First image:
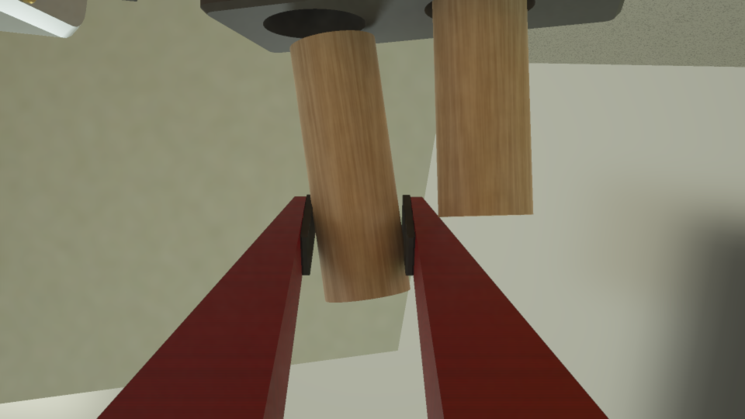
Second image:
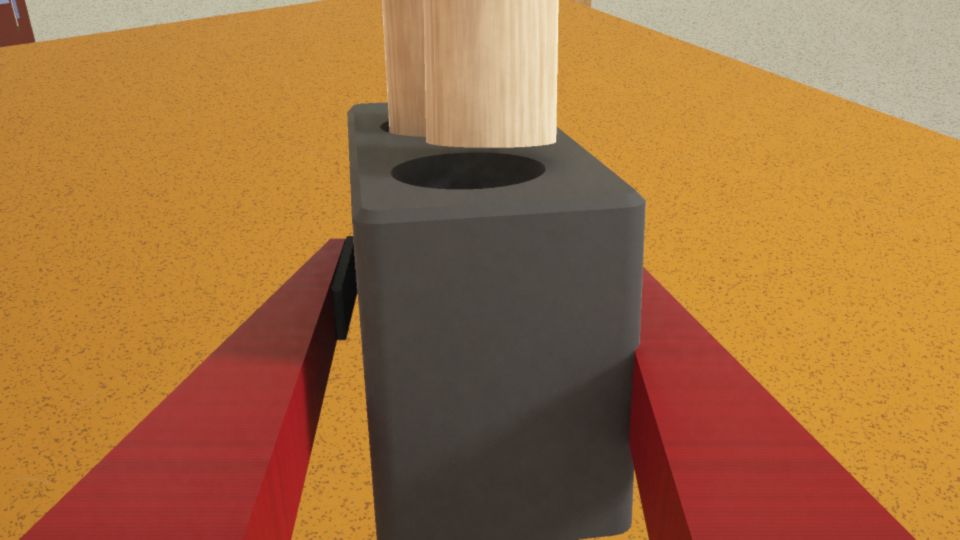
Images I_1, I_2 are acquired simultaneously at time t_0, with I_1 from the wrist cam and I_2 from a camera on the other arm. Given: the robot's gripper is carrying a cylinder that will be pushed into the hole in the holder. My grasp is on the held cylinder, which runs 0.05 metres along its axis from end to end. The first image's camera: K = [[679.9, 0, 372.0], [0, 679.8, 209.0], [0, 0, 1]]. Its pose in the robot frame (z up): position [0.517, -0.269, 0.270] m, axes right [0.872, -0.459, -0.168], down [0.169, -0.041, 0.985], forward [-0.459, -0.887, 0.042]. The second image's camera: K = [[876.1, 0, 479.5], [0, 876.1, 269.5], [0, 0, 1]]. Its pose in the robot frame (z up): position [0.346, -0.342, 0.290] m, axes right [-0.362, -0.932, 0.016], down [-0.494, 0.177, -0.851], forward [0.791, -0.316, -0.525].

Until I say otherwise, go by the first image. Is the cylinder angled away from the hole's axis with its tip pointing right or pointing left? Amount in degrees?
Left, 6.6 degrees

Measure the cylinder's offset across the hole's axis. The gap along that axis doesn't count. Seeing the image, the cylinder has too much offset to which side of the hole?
The right

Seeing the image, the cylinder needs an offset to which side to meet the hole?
The left

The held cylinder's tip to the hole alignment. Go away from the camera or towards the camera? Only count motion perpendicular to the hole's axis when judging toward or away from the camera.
Towards

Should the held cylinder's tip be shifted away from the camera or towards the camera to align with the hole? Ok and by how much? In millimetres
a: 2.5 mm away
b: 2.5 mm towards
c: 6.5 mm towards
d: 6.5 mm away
b
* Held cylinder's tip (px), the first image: [332, 43]
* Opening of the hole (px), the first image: [314, 24]
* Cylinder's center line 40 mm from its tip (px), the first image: [360, 245]
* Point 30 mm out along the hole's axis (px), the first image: [318, 180]
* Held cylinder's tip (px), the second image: [491, 141]
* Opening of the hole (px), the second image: [468, 169]
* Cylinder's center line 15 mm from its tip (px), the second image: [490, 20]
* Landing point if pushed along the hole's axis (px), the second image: [491, 163]
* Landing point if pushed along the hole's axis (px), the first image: [332, 28]

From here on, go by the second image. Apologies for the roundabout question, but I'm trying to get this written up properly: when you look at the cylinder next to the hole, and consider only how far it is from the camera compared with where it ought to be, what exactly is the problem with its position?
It's too far from the camera

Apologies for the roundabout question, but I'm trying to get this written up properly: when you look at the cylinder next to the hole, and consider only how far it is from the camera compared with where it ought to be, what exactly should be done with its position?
Move it closer to the camera

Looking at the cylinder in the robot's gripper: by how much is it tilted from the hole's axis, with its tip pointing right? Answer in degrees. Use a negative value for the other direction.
-1.1
